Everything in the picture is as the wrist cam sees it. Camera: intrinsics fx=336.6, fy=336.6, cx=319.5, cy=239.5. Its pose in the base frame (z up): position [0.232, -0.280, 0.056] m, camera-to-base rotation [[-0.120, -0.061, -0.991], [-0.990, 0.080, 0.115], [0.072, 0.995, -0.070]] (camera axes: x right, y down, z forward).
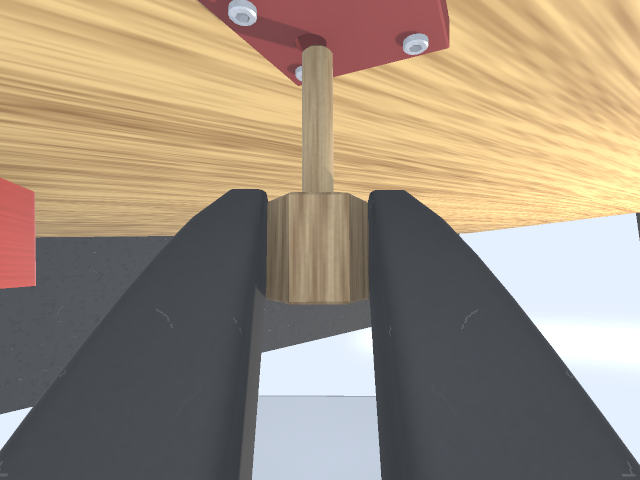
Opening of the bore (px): (310, 43)
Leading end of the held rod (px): (317, 52)
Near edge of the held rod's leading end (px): (317, 44)
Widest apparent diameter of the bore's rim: 32 px
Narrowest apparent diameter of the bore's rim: 20 px
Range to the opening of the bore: 7.5 cm
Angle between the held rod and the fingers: 27°
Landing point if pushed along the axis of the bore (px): (317, 44)
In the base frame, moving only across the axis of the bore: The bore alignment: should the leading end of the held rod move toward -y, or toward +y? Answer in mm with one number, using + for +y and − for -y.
+1.3
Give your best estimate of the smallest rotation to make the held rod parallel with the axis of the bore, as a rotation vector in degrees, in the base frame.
[-1, -2, 0]
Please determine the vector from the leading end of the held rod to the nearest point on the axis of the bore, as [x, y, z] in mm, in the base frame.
[0.4, 1.3, -0.1]
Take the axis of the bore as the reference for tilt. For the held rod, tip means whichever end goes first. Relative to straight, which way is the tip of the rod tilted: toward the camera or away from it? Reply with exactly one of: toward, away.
away
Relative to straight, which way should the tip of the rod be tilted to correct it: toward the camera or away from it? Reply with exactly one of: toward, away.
toward
